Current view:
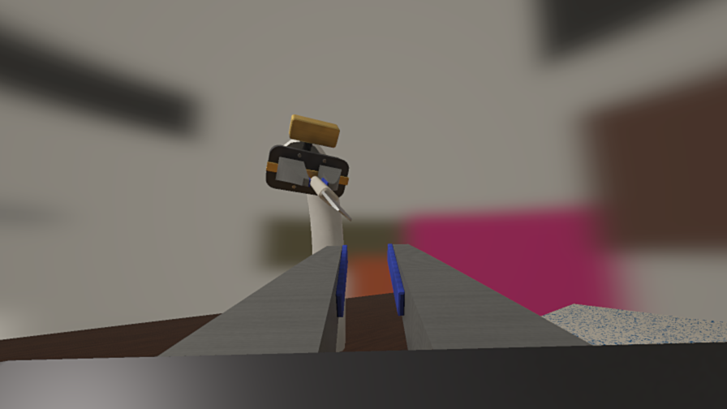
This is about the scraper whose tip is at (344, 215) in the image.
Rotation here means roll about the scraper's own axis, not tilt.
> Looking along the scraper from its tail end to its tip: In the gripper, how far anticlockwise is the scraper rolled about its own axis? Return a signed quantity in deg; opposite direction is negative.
30
